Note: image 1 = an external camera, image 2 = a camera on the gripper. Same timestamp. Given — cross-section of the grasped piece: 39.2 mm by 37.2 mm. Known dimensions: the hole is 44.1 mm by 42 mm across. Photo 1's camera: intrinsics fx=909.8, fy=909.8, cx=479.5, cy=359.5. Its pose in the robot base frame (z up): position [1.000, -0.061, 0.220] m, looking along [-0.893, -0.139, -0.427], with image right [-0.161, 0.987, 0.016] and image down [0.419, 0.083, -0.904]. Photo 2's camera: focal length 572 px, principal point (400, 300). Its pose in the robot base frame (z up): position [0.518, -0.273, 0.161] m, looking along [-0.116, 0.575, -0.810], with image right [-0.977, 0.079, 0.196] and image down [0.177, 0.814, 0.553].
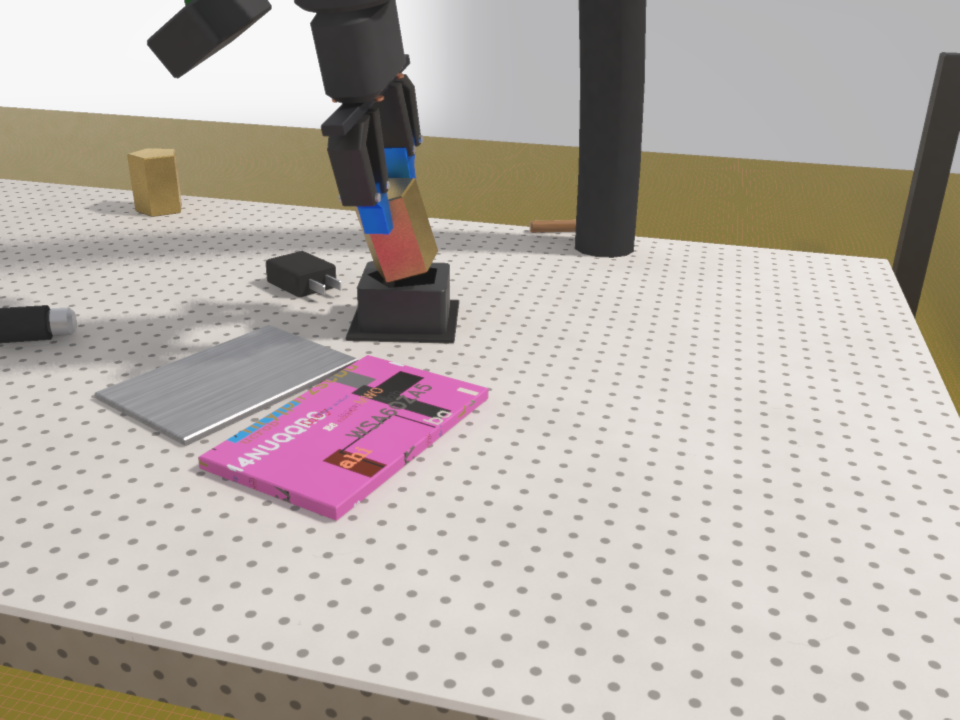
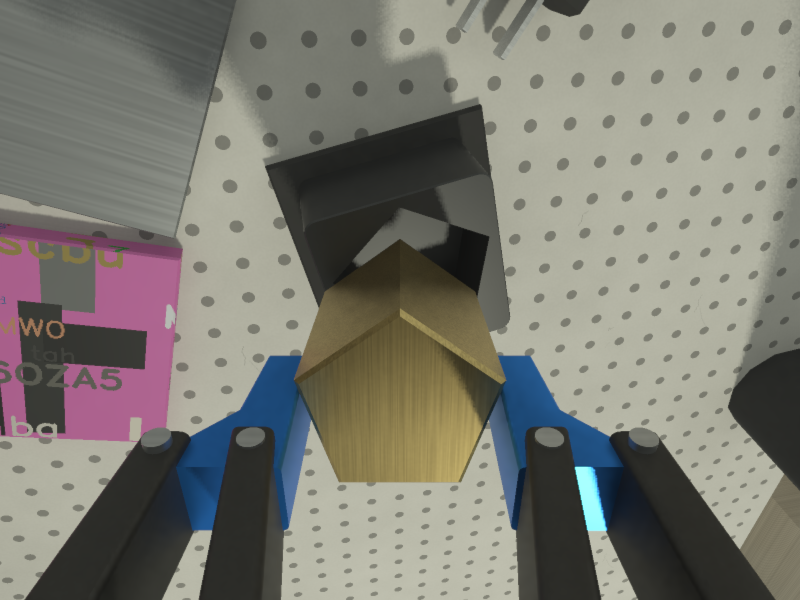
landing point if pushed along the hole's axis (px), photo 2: (393, 294)
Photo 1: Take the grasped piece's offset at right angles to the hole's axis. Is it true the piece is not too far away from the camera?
Yes
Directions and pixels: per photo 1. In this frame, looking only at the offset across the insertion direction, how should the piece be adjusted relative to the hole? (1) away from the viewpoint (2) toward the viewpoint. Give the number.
1
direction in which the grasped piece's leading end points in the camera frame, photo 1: [0.25, 0.81, 0.53]
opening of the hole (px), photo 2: (416, 280)
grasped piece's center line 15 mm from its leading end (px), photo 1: (399, 243)
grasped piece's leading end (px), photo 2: (400, 312)
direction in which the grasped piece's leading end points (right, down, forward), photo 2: [0.00, -0.36, 0.93]
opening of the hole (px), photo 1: (405, 275)
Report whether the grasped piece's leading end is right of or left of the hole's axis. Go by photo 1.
right
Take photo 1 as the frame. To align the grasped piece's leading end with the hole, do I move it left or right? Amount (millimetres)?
2 mm left
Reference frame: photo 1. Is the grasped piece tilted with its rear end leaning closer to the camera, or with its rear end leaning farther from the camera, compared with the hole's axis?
closer
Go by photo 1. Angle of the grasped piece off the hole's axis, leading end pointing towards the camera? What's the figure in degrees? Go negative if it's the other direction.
-6
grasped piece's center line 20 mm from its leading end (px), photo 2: (400, 345)
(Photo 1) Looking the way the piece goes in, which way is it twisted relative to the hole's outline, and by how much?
Clockwise, 14°
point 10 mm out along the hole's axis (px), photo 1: (404, 259)
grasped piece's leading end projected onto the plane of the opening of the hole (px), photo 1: (407, 279)
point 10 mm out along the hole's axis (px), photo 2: (425, 300)
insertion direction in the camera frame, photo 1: [-0.02, 0.90, 0.43]
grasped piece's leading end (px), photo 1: (407, 265)
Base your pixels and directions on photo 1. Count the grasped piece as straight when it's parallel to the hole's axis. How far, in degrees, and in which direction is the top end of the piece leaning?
16° to the left
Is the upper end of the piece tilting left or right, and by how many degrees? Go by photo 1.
Left, 16 degrees
